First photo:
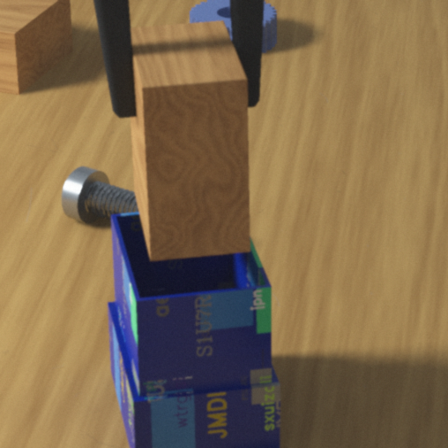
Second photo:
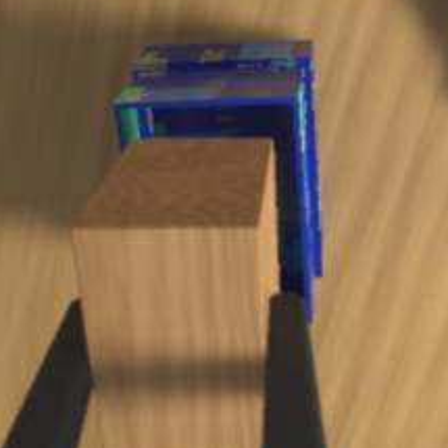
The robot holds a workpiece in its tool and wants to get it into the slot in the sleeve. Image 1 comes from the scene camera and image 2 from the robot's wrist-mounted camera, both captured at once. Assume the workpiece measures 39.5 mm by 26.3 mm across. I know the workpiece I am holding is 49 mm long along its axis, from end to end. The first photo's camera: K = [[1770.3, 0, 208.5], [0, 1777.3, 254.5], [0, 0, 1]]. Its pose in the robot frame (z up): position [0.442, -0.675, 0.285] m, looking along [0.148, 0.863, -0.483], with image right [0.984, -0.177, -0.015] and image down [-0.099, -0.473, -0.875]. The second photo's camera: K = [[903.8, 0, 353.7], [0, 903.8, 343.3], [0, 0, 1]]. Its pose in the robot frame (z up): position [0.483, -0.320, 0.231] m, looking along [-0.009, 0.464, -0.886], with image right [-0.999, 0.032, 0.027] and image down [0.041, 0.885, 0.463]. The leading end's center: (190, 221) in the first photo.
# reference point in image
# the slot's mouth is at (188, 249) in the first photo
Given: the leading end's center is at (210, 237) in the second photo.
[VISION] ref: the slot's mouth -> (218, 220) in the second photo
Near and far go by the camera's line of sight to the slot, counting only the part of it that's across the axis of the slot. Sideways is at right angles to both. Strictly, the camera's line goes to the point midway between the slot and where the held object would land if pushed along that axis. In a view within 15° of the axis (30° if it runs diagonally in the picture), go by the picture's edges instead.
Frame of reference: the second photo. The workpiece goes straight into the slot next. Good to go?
Not yet. Turn the workpiece 2 degrees anticlockwise, as seen from its tail end. Then guide it straight in.
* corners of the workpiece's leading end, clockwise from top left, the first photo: (134, 192), (227, 184), (250, 252), (150, 261)
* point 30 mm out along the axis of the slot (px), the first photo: (185, 149)
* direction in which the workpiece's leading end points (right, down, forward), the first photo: [0.03, 0.87, 0.49]
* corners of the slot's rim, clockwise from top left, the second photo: (120, 109), (293, 102), (306, 318), (152, 324)
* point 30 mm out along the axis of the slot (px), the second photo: (201, 278)
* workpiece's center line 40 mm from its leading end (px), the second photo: (184, 326)
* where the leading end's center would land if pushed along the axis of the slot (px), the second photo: (214, 223)
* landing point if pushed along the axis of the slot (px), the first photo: (191, 248)
